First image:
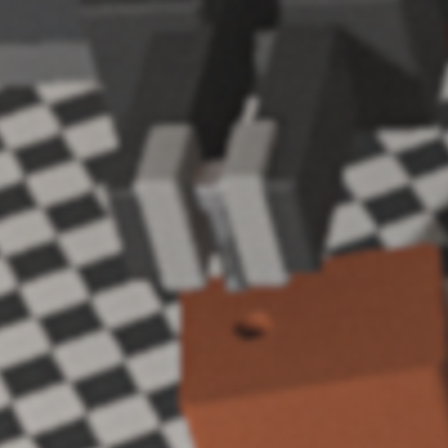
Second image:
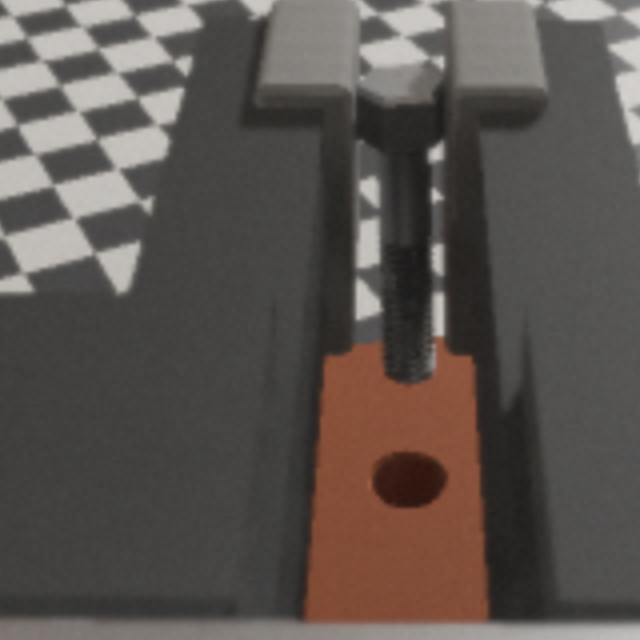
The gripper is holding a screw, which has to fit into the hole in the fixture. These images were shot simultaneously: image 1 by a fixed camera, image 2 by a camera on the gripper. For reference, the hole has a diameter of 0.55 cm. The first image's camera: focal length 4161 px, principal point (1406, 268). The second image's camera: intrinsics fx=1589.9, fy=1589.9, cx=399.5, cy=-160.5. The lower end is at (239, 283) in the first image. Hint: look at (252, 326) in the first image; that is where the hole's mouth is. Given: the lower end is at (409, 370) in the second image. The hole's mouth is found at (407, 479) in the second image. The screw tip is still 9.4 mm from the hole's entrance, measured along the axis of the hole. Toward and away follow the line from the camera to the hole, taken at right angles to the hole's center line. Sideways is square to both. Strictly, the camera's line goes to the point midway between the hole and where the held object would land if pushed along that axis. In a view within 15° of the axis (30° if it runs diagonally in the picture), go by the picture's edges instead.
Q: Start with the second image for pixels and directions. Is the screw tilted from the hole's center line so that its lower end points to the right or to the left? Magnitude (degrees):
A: 2 degrees right
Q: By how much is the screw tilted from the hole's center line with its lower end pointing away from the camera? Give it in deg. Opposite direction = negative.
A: -4
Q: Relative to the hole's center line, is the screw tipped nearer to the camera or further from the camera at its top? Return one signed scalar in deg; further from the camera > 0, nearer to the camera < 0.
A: 4
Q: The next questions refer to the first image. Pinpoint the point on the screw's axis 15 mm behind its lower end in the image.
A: (220, 213)
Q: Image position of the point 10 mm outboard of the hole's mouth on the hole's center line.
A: (239, 278)
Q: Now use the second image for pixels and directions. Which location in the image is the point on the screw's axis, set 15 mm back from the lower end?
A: (404, 185)
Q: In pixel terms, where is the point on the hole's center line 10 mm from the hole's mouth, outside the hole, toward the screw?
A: (409, 368)
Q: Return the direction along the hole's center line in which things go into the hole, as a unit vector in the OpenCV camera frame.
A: [-0.01, 0.94, 0.33]
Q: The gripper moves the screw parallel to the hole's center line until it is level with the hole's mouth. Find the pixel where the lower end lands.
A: (408, 473)
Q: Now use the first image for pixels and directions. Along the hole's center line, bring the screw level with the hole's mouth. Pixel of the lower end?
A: (251, 329)
